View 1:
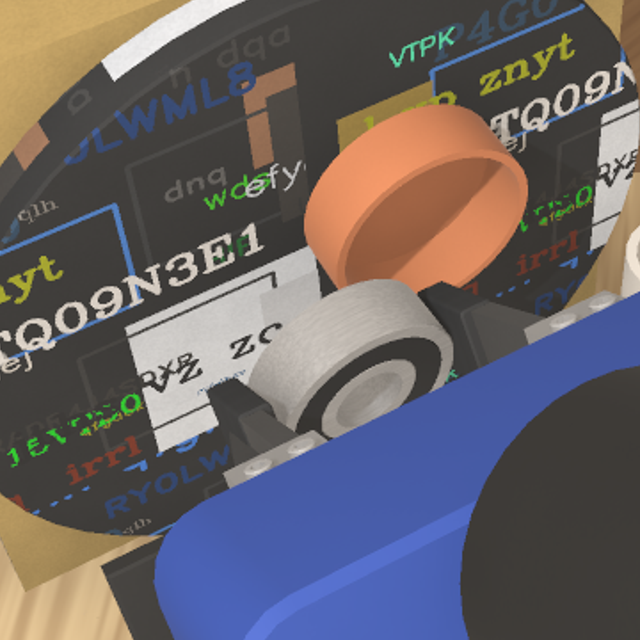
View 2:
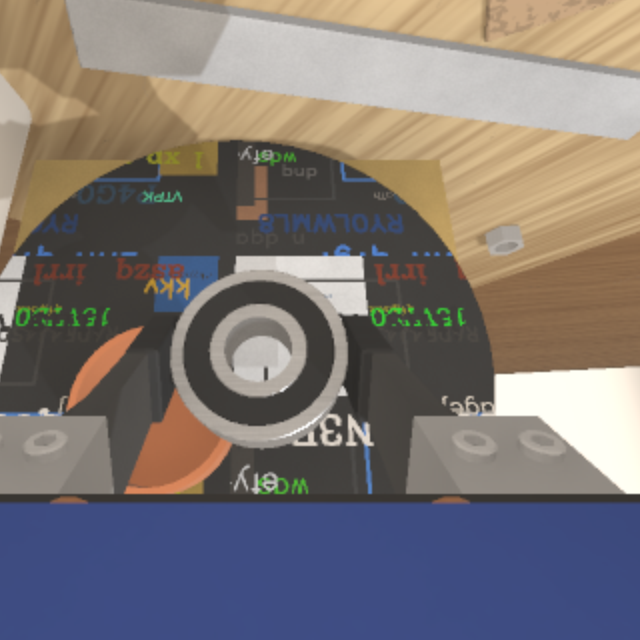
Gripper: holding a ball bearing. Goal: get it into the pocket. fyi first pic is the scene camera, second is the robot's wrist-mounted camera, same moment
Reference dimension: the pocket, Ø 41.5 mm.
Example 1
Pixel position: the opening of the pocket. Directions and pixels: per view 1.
[434, 234]

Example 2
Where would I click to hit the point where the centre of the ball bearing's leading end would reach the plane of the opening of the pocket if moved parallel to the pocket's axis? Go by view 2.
[261, 374]

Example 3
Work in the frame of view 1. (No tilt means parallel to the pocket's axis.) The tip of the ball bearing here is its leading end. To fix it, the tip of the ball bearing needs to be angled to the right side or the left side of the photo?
It needs to be angled to the right side.

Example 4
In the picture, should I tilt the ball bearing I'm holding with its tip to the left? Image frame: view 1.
No

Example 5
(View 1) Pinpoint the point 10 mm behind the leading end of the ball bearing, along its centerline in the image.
[360, 388]

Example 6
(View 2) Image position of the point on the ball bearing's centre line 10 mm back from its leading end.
[259, 352]

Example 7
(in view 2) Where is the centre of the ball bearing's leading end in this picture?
[261, 364]

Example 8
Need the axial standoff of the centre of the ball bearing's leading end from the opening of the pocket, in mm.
11

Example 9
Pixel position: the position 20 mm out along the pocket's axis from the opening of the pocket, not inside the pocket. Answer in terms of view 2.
[132, 389]

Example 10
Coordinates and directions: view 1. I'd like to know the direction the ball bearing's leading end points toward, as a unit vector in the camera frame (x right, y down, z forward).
[-0.55, -0.69, 0.48]

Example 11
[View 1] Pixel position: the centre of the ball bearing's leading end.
[334, 353]

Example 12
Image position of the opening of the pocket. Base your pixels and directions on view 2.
[152, 404]

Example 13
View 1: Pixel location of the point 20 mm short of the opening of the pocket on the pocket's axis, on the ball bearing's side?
[483, 301]

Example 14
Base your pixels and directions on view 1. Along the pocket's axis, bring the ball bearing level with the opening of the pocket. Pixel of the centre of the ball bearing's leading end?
[310, 316]

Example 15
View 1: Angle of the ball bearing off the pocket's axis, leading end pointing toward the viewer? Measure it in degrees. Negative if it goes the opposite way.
3

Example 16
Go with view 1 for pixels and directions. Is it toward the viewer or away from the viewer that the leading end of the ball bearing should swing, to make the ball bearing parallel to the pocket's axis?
away

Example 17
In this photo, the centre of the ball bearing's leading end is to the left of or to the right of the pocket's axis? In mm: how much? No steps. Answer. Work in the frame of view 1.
30 mm left
